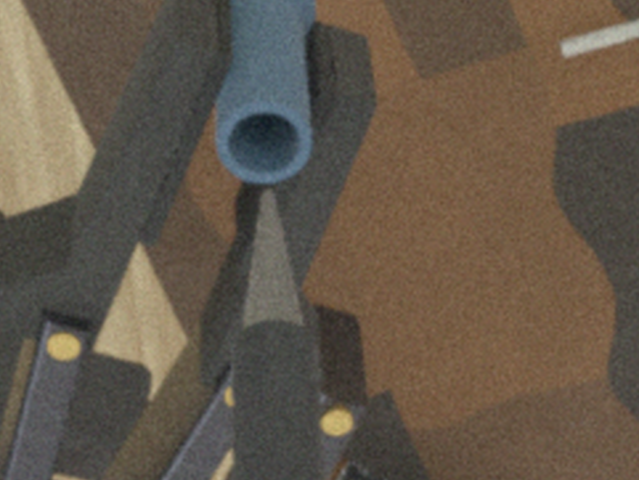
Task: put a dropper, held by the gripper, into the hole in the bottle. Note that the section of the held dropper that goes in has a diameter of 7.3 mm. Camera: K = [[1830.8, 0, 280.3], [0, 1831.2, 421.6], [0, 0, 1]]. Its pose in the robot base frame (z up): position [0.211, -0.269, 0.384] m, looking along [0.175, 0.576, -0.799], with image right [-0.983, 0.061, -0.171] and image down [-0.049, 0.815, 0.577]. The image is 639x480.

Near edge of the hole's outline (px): (262, 112)
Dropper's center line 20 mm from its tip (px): (272, 304)
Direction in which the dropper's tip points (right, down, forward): [-0.03, -0.71, 0.70]
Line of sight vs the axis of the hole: 32 degrees
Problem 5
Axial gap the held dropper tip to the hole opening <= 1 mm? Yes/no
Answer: No
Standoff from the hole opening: 11 mm
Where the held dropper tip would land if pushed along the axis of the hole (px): (265, 143)
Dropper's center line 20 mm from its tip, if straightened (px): (272, 294)
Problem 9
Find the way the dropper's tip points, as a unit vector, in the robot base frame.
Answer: [0.19, -0.18, -0.97]
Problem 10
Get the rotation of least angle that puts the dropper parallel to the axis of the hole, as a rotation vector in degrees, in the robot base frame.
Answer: [4, 0, 1]
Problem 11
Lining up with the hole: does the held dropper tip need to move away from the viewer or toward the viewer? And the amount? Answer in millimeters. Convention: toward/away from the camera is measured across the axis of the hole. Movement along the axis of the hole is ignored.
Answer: 0 mm
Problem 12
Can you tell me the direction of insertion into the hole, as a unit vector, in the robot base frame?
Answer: [0.19, -0.10, -0.98]
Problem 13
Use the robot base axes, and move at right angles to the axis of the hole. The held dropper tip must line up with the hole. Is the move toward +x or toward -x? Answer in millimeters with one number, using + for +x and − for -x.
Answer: 0
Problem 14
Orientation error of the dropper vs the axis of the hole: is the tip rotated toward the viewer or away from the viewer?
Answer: Toward
